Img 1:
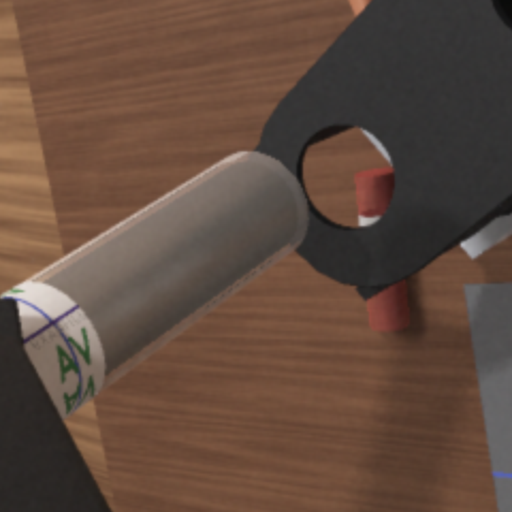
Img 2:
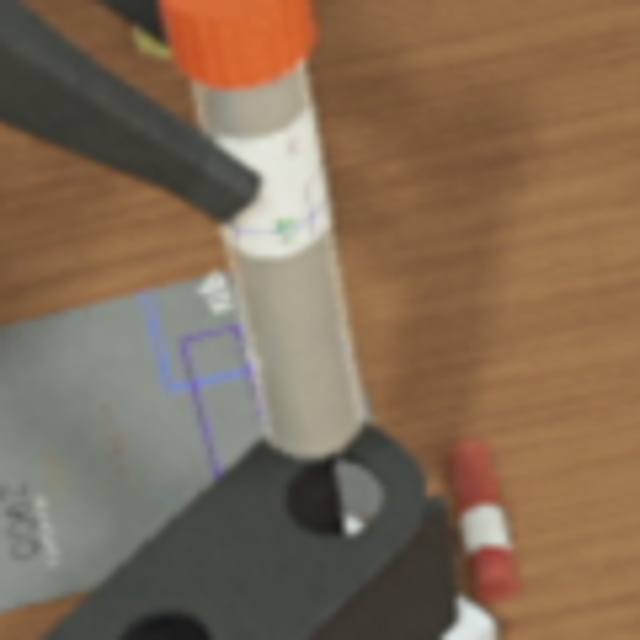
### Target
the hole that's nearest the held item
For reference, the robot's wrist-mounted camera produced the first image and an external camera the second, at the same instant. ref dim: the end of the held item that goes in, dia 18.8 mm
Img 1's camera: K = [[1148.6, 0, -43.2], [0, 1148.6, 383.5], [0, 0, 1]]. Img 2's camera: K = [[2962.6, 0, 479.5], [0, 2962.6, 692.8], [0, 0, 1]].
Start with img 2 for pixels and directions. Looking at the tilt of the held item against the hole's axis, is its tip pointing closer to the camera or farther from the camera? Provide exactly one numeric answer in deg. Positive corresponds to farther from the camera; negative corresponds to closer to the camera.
-7

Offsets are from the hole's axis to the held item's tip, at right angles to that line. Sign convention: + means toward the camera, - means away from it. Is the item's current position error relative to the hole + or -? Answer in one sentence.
The error is +.

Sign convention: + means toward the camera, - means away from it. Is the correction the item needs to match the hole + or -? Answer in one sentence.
The correction is -.
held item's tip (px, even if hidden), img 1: (260, 203)
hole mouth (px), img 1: (343, 178)
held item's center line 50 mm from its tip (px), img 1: (64, 335)
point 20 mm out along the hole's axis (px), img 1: (282, 207)
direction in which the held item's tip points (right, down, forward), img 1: [0.70, -0.46, 0.55]
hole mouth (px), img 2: (333, 495)
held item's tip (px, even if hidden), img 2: (313, 423)
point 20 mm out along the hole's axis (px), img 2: (322, 435)
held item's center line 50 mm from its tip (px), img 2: (277, 229)
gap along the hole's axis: 2.78 cm
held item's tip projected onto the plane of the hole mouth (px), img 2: (329, 506)
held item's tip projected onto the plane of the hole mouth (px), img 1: (348, 163)

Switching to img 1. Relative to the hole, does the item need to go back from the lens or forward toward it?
Back from the lens, 2.0 mm.

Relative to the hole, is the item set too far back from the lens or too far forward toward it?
Too far forward toward the lens, 2.0 mm.

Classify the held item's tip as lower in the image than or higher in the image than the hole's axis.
higher

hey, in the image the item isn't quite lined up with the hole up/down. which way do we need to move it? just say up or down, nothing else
down
